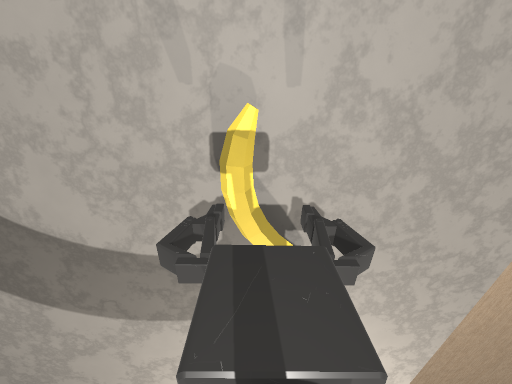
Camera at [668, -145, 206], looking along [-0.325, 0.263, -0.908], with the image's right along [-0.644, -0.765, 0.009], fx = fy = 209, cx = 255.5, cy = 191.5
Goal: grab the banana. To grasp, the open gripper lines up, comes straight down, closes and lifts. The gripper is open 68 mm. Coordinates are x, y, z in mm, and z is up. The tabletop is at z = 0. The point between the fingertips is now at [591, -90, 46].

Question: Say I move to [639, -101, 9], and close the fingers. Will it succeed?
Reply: Yes

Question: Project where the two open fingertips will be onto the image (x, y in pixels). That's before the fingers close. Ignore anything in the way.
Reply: [202, 153] and [273, 155]
